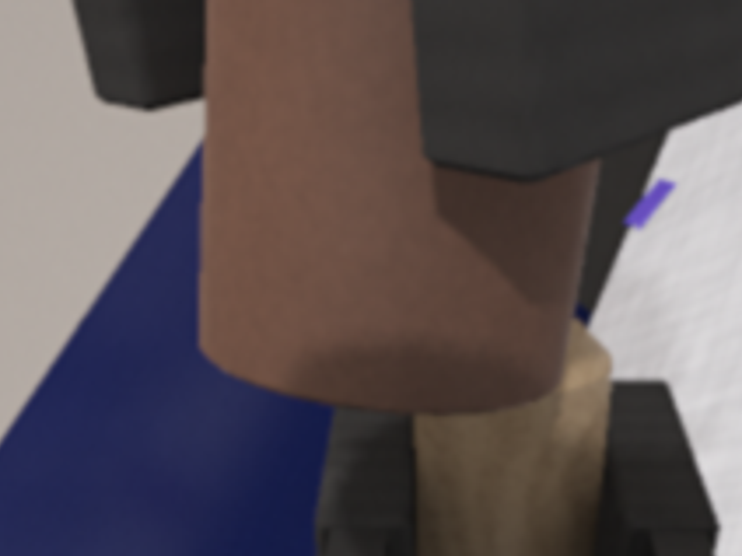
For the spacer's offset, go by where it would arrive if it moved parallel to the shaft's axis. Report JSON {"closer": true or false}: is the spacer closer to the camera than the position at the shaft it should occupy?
{"closer": true}
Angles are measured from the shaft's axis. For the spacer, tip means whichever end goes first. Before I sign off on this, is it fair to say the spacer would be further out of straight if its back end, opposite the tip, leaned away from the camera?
Yes
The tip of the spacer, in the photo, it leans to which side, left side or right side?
left
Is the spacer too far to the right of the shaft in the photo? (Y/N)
N
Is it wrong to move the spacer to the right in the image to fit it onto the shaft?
No
